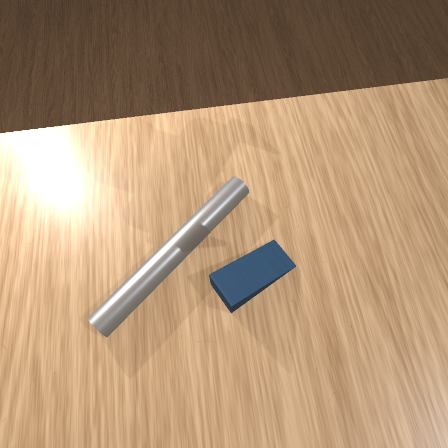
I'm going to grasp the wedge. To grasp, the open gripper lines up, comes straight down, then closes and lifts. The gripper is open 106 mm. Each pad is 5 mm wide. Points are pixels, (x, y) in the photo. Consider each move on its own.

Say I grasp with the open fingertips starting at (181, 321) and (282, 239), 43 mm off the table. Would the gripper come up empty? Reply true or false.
true

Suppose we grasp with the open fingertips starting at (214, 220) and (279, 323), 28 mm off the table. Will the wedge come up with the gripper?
No

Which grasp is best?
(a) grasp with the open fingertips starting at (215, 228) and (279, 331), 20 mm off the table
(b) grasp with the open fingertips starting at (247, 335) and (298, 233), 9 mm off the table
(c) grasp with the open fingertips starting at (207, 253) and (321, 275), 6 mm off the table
(a)
